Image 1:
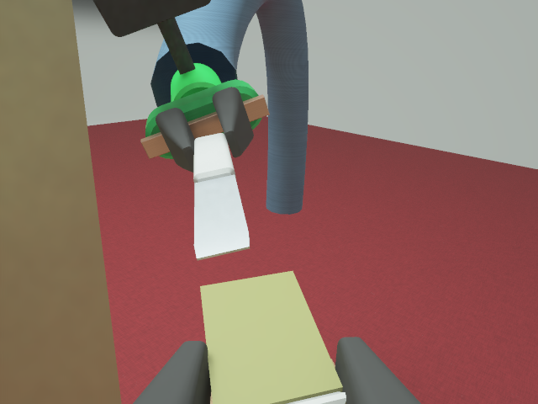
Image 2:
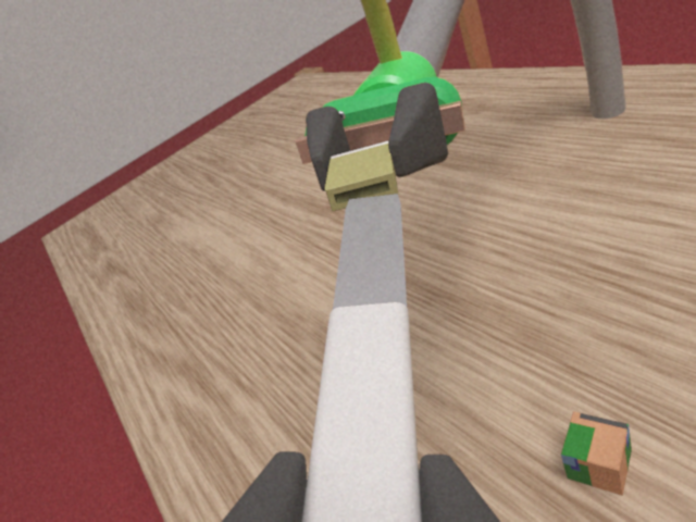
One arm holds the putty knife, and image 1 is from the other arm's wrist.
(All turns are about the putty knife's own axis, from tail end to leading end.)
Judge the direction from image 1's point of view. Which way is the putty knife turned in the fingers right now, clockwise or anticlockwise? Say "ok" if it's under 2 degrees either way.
Clockwise
